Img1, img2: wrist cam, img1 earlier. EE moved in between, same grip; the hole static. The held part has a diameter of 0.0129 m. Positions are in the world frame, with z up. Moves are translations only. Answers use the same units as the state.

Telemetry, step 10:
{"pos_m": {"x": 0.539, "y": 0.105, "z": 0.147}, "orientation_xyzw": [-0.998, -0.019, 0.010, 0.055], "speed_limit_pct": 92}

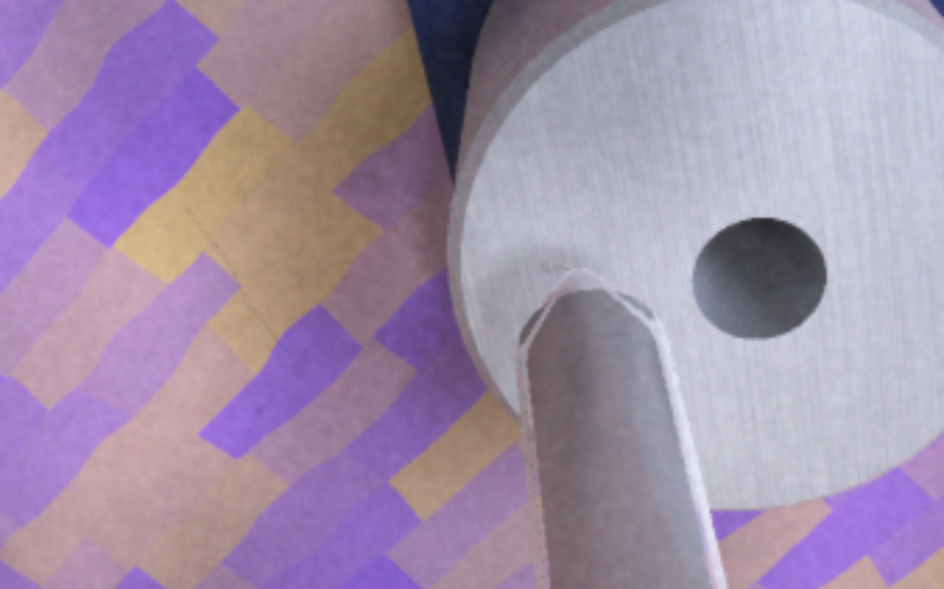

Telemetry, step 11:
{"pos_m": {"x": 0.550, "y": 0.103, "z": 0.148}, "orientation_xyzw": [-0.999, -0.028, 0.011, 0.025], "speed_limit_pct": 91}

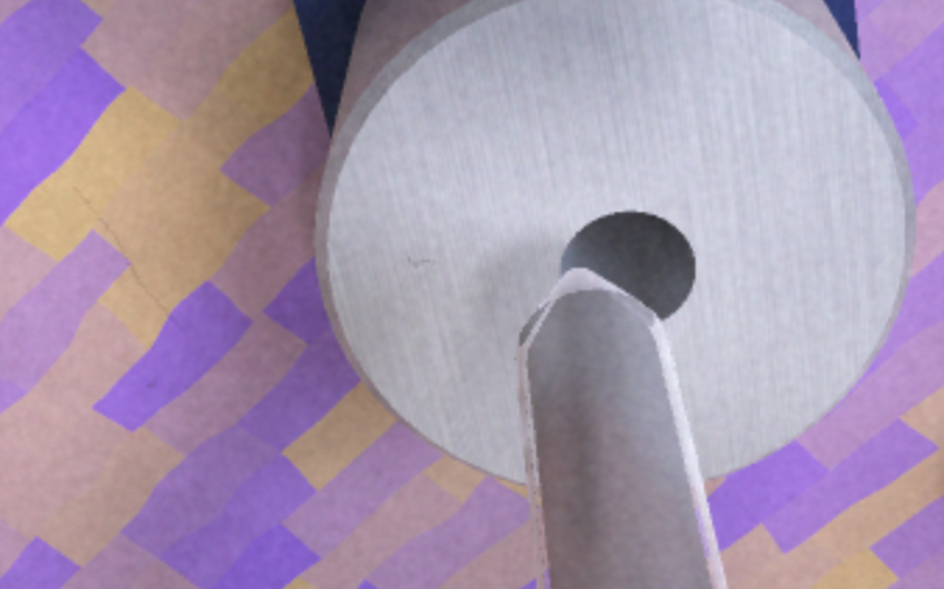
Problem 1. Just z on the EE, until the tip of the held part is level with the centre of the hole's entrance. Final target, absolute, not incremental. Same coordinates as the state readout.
{"x": 0.550, "y": 0.103, "z": 0.131}
